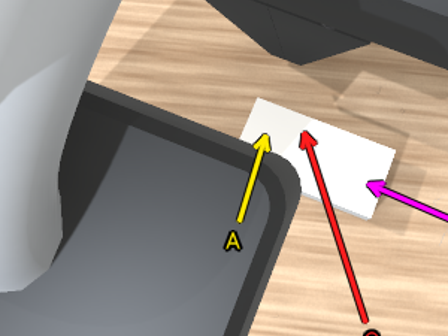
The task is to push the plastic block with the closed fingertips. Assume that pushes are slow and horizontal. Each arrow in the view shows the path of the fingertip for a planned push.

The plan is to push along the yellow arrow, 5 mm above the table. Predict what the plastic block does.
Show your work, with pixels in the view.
The push goes from (239, 220) to (265, 136).
In the view, it goes mostly up.
The center of mass is at (312, 159).
The push's line passes left of the center of mass.
Pushing up, left of the center of mass, turns it clockwise.
Answer: It slides, and turns clockwise by about 35° (seen from above).
